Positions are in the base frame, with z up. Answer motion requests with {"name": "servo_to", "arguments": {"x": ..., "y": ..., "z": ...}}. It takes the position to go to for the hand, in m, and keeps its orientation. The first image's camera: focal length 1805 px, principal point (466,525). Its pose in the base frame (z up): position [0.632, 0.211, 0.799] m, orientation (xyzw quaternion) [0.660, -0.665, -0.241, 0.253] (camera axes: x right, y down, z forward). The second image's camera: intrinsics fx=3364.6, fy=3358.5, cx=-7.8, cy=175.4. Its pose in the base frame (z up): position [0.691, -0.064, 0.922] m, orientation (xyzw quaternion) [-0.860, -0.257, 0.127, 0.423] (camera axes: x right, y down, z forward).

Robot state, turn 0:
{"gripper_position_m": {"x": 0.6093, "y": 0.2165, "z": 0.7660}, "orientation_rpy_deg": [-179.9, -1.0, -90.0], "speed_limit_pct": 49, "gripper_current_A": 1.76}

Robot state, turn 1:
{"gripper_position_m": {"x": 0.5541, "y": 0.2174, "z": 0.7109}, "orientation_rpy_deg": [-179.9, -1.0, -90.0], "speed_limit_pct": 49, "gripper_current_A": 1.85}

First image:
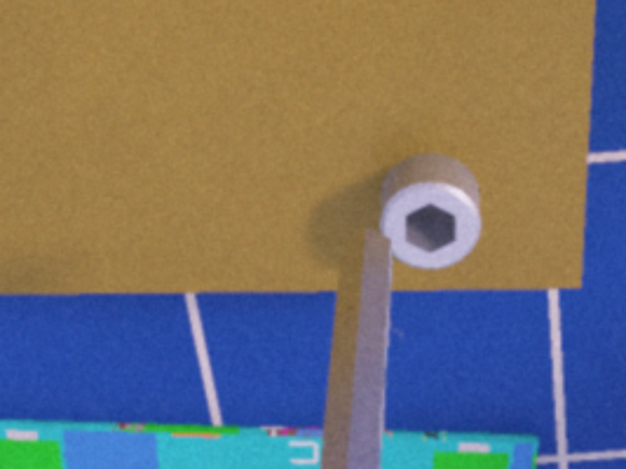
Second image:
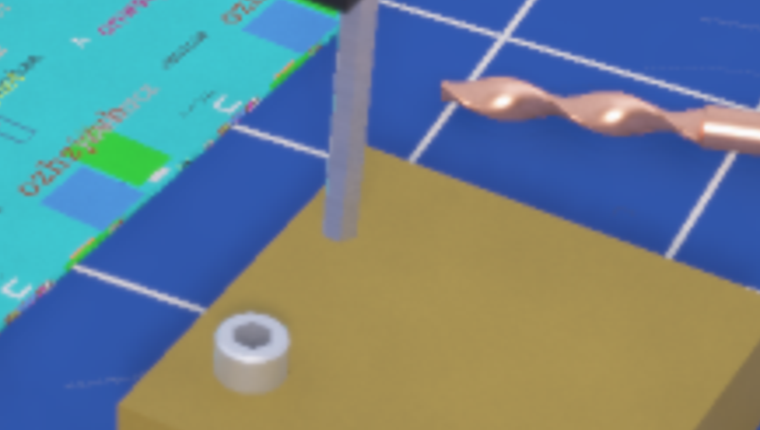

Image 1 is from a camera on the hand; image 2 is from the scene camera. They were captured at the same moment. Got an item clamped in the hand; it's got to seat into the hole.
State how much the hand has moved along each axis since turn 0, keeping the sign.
{"x": -0.0552, "y": 0.0009, "z": -0.0551}
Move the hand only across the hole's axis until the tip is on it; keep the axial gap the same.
{"name": "servo_to", "arguments": {"x": 0.5461, "y": 0.2124, "z": 0.7109}}
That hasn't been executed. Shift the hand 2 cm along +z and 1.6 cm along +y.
{"name": "servo_to", "arguments": {"x": 0.5541, "y": 0.2334, "z": 0.7309}}
